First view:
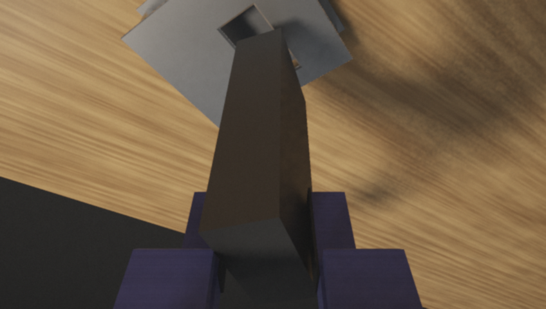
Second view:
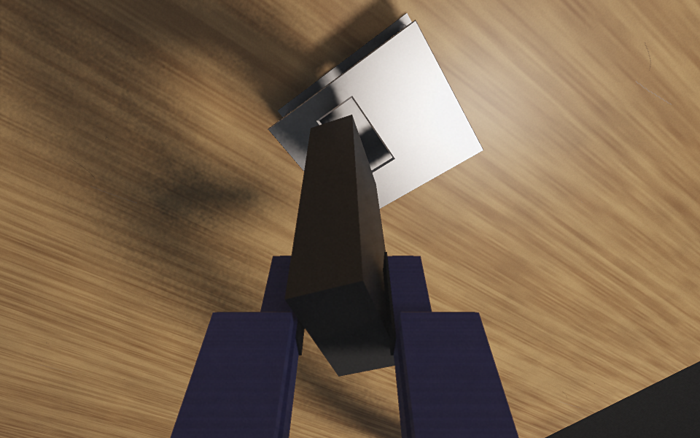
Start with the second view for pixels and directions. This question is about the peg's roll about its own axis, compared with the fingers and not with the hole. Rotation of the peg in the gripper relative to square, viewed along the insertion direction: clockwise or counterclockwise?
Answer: Counterclockwise
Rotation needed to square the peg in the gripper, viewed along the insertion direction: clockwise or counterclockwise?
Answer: Clockwise
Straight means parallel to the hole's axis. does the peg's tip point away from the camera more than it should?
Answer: no
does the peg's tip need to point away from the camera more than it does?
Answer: yes
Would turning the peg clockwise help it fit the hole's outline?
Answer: No.
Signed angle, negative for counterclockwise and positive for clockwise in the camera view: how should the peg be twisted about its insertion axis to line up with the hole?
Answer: -16°
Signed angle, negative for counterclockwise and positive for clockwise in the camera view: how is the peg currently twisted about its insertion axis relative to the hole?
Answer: 16°
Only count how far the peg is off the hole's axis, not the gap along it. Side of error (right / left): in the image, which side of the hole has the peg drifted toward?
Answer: Left
